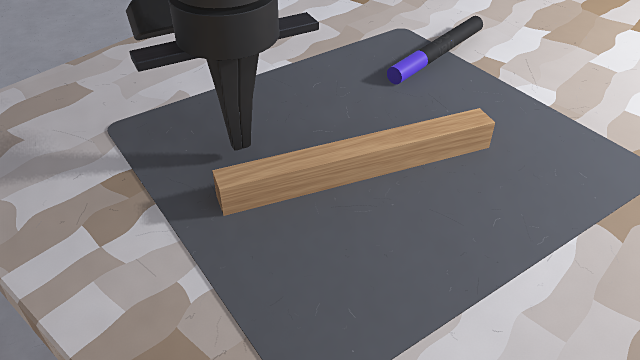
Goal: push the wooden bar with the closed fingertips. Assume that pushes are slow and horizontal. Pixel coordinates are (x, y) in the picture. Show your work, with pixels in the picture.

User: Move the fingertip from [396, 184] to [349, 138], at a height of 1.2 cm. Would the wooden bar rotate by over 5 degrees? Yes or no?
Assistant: Center of mass: [360, 158]
Looking along the push, its line passes 0.5 cm right of the center of mass.
Pushing on the right turns it counterclockwise.
Answer: Yes
